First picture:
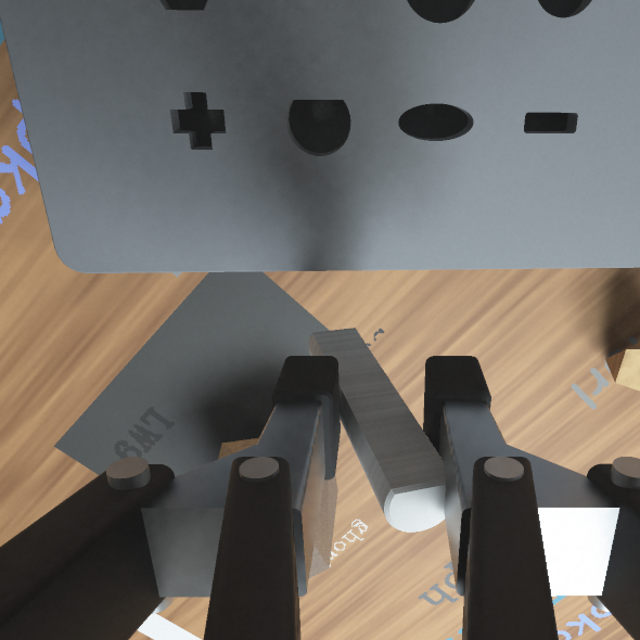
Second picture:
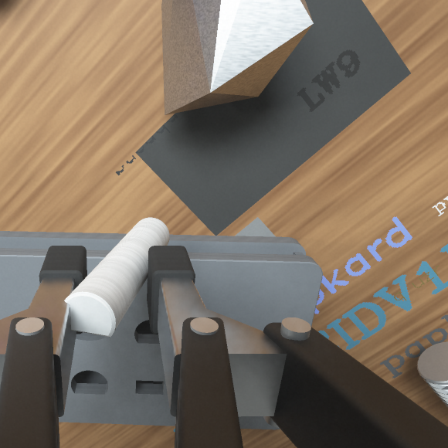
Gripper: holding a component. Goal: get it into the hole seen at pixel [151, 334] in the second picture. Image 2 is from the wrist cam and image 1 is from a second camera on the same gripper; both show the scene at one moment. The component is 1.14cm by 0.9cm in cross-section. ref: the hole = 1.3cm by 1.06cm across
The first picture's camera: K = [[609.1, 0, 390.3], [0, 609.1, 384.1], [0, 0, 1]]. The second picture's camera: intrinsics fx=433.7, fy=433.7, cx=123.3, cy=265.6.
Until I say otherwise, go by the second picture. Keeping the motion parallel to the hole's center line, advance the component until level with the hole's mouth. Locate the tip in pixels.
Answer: (151, 223)

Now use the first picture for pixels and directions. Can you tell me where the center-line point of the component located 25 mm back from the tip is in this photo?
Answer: (365, 398)

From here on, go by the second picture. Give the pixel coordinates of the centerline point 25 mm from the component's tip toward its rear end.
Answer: (129, 263)

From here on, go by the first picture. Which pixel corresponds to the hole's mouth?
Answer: (318, 122)

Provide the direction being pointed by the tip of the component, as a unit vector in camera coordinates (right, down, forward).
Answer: [-0.31, -0.47, 0.83]

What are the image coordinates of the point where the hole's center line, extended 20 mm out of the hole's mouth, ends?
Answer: (313, 128)

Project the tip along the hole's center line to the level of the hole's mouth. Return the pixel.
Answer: (334, 324)

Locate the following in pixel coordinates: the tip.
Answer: (333, 342)

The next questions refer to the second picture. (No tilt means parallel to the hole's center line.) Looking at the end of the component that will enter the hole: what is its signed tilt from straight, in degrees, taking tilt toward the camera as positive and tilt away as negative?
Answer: -4°

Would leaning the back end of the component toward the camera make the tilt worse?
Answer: Yes

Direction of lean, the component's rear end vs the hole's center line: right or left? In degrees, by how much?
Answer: 14° left

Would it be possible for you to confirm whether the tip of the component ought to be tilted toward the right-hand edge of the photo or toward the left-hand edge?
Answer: It ought to be tilted toward the left-hand edge.

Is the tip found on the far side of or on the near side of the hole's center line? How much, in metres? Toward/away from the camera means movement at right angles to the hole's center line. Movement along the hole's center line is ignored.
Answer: 0.0436 m to the near side

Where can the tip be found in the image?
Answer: (151, 235)

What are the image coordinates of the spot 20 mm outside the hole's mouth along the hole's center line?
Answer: (153, 368)

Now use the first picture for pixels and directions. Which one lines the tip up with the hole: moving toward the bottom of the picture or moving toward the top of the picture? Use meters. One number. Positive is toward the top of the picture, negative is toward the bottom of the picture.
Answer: +0.0436
